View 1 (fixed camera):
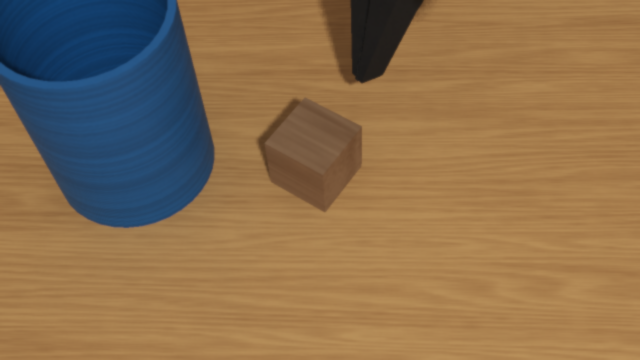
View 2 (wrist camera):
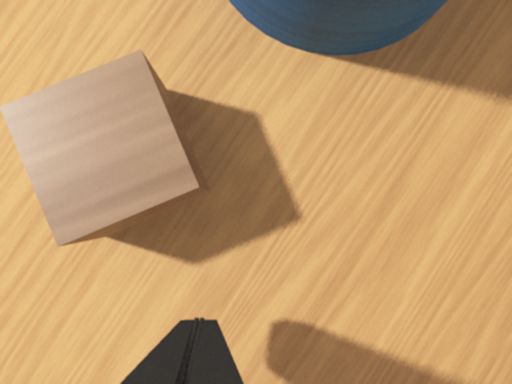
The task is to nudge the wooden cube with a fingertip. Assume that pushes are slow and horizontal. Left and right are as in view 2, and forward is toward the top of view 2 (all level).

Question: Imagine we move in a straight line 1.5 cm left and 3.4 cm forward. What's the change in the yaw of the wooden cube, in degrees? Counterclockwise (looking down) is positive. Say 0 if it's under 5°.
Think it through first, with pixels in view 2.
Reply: The push goes from [199, 345] to [134, 197].
In view 2, it goes mostly up.
The center of mass is at [120, 155]. Projected to the push's height, it's at [110, 151].
The push's line passes through the center of mass.
Pushing up, through the center of mass, slides it with almost no turn.
Answer: 0
